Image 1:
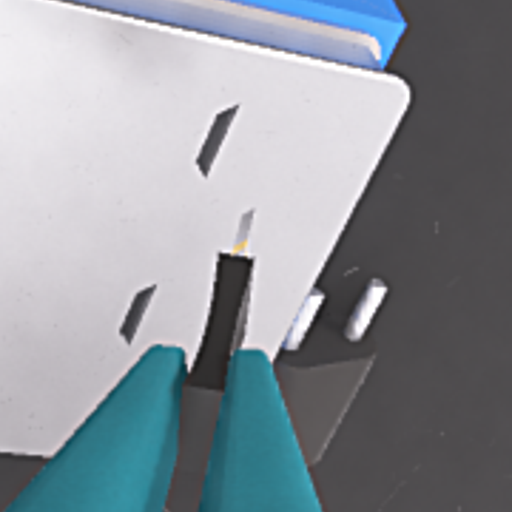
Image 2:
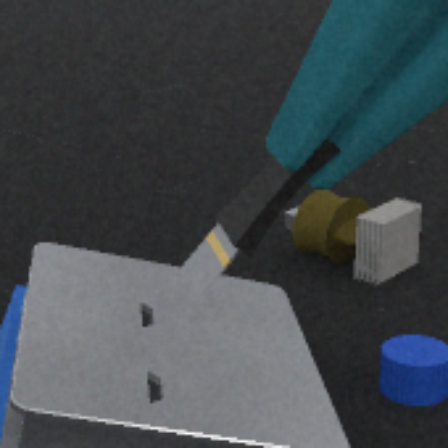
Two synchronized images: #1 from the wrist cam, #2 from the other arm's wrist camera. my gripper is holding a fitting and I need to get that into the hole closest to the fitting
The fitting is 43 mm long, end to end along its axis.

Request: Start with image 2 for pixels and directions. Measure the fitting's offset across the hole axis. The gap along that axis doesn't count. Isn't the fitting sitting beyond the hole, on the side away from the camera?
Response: Yes
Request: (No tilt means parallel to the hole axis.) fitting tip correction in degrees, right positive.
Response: 24.8
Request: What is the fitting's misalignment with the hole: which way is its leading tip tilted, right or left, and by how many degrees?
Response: Left, 24.8 degrees
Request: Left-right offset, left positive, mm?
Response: -2.1 mm
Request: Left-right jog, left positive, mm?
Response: 2.1 mm
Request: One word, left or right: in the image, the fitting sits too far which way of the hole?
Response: right
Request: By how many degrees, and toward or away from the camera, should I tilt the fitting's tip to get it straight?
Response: 4.3 degrees, away from the camera.
